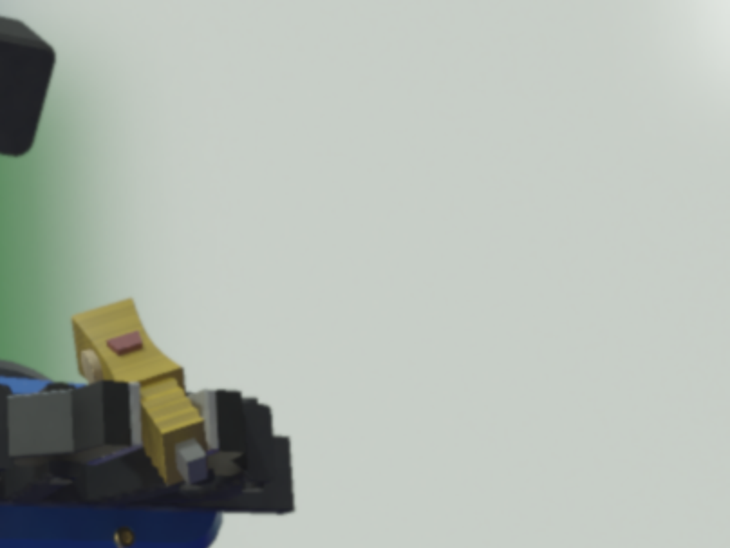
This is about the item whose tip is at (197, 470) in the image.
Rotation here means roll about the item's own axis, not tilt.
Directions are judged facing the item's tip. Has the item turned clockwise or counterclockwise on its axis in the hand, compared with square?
counterclockwise
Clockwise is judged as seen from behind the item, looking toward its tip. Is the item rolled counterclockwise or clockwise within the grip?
clockwise
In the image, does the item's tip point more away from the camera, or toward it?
toward
